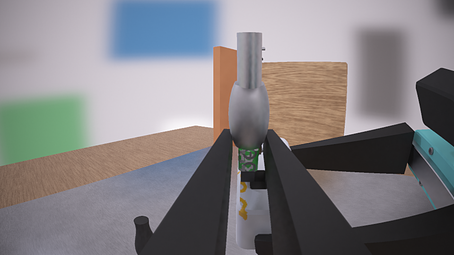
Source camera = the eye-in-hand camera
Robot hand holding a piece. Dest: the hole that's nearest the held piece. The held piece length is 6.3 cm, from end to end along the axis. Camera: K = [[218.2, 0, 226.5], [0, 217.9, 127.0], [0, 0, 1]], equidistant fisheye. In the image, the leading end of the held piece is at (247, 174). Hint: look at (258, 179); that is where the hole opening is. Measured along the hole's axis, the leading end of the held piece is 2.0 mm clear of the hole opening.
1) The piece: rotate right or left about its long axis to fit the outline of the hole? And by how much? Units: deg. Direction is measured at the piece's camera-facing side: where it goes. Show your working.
Across its leading end, its midline runs from (241, 174) to (253, 174)
Matched to the hole, that would run from (241, 174) to (253, 174)
So it's rolled about 0°
So: 0°

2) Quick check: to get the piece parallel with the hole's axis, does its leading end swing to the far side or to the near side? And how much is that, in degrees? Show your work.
If it were straight, the piece would be seen about 55° from end-on
It's seen about 55° from end-on
Its rear end leans 55 - 55 = 0°
So: 0°

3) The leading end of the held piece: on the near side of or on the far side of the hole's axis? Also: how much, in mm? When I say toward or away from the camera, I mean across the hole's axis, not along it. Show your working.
Leading end at (247, 174), hole at (258, 179)
Gap along the axis ≈ 2.0 mm
Pushed straight in, it lands at (247, 177)
Its miss has a component of 1.2 px to the far side
Scale that way ≈ 1.24 px/mm
Offset = 1.2 / 1.24 = 1.0 mm
So: far side, 1.0 mm

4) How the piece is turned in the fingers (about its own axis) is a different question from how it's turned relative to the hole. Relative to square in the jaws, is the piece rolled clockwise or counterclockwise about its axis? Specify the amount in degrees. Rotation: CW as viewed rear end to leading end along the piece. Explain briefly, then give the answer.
Across its leading end, its midline runs from (241, 174) to (253, 174)
Square in the fingers, that would run from (241, 174) to (253, 174)
So it's rolled about 0°
So: 0°
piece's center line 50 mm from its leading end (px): (249, 65)
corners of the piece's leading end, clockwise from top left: (241, 166), (252, 166), (254, 182), (240, 182)
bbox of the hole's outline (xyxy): [249, 170, 268, 189]
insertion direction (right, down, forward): [0.02, 0.92, 0.39]
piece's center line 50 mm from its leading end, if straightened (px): (249, 65)
